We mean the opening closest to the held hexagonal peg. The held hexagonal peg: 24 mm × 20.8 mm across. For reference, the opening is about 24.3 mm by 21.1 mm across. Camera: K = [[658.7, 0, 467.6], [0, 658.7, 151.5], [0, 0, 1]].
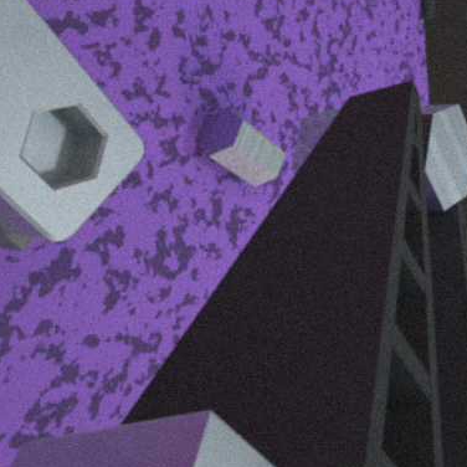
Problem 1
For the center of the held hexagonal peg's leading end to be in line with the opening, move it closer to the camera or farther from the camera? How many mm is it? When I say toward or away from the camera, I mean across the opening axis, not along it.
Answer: closer, 7.4 mm

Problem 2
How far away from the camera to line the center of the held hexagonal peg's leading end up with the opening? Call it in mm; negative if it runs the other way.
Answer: -7.4

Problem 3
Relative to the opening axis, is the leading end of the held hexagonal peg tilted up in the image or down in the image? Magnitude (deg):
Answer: 0.0 degrees

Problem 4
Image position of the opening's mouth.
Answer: x=66, y=145

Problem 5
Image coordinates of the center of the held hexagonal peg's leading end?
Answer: x=324, y=155

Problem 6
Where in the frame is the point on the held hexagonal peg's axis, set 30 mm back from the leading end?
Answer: x=434, y=156

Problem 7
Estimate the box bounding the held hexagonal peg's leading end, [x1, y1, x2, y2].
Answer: [292, 109, 351, 203]

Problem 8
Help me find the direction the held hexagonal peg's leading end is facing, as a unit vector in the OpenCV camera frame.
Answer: [-0.90, 0.00, 0.43]

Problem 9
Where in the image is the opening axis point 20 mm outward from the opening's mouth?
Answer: x=113, y=145

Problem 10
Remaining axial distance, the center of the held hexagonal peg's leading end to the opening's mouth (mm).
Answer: 84.8 mm

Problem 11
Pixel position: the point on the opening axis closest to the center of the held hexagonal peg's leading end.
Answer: x=303, y=143
